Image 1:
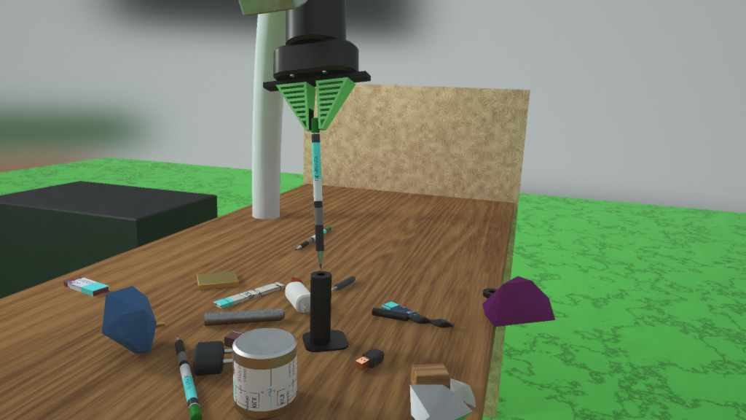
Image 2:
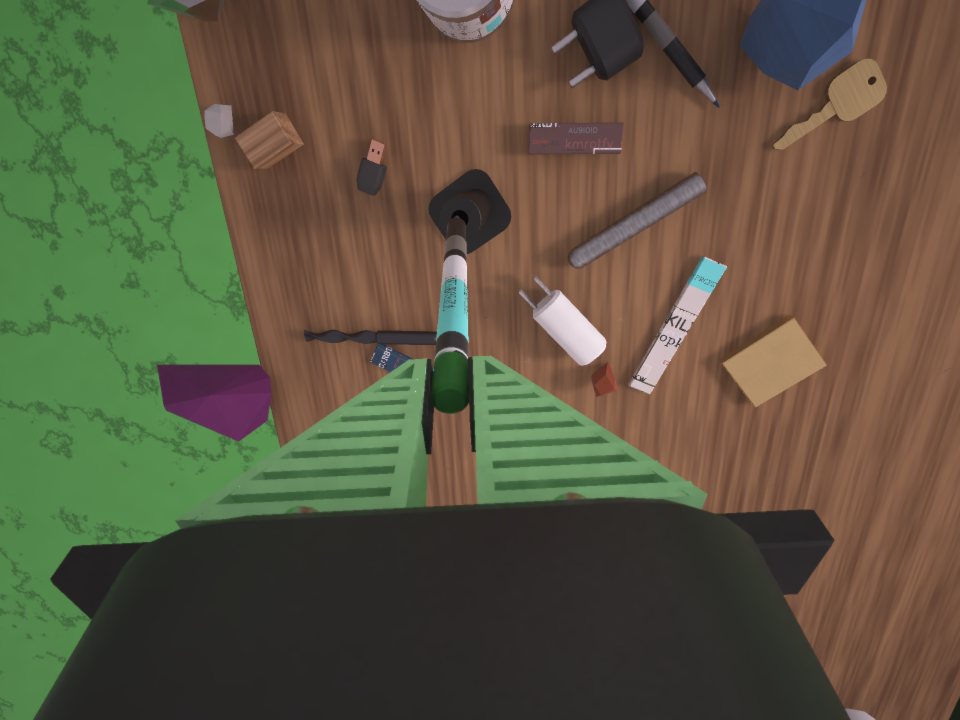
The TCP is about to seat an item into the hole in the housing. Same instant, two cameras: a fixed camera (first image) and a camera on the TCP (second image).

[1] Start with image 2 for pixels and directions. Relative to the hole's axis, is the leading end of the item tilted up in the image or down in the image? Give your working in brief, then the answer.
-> Leading end at (456, 216)
50 mm back along its center line: (455, 250)
If it were straight, that would be at (437, 229)
The difference has a component of 20.8 px down in the image
At about 2.69 px/mm, that's 20.8 / 2.69 = 7.7 mm
Its tail end leans asin(7.7 / 50) = 9° that way, so its leading end points up in the image
Final answer: up
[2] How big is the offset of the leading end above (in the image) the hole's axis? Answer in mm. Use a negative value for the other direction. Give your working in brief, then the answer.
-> Leading end at (456, 216), hole at (459, 219)
Gap along the axis ≈ 6.7 mm
Pushed straight in, it lands at (458, 214)
Its miss has a component of 4.4 px up in the image
Scale that way ≈ 2.14 px/mm
Offset = 4.4 / 2.14 = 2.1 mm
Final answer: 2.1
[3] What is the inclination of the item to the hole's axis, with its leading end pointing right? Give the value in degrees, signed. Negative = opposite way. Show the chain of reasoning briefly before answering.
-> Leading end at (456, 216)
50 mm back along its center line: (455, 250)
If it were straight, that would be at (437, 229)
The difference has a component of 17.3 px right
At about 2.6 px/mm, that's 17.3 / 2.6 = 6.7 mm
Its tail end leans asin(6.7 / 50) = 8° that way, so its leading end points left
Final answer: -8
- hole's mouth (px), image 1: (321, 274)
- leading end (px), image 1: (320, 268)
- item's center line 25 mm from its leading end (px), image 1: (319, 243)
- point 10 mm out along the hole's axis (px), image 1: (321, 264)
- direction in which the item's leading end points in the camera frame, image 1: [0.03, 1.00, 0.03]
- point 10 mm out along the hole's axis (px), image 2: (456, 221)
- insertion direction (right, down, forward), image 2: [0.11, -0.38, 0.92]
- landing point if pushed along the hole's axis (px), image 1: (320, 275)
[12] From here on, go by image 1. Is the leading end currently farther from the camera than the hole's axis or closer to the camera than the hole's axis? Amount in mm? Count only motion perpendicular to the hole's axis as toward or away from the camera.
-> 2.0 mm closer
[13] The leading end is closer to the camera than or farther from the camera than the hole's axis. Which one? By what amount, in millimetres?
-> 2.0 mm closer
